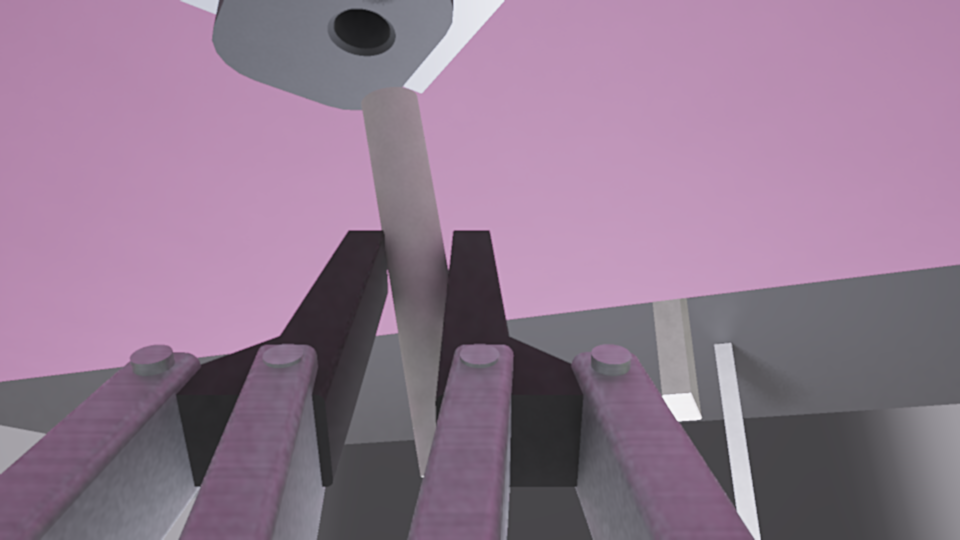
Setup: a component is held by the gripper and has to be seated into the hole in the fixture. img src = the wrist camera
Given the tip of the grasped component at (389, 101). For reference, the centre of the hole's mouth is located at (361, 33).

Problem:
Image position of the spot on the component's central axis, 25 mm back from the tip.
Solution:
(410, 222)
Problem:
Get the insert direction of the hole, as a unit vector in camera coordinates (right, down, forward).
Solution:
[0.00, -0.92, 0.40]
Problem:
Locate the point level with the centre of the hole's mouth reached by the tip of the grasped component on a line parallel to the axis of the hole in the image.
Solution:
(393, 34)
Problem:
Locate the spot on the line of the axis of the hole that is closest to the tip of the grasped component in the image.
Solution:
(355, 99)
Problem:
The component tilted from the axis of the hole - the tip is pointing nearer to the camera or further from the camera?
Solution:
Nearer
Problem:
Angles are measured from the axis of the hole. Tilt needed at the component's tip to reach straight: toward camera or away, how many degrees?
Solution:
Away, 9°
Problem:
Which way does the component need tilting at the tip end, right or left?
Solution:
Right
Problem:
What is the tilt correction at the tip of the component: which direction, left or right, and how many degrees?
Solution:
Right, 12°
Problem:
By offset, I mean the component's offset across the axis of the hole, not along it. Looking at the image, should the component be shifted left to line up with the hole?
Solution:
Yes
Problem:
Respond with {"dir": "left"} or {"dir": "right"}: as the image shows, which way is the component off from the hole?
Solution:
{"dir": "right"}
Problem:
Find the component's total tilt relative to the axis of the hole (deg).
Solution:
15°
